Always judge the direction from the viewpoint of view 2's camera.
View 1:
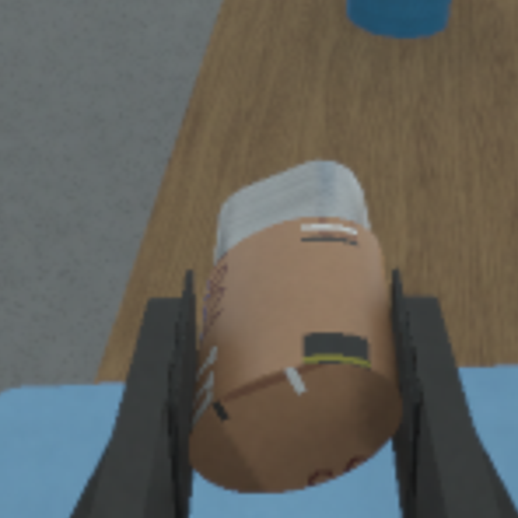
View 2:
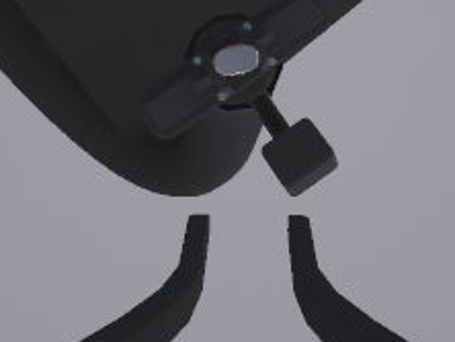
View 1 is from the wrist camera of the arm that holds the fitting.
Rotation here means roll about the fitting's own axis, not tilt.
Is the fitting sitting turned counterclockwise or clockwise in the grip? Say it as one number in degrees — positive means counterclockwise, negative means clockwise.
-23.6
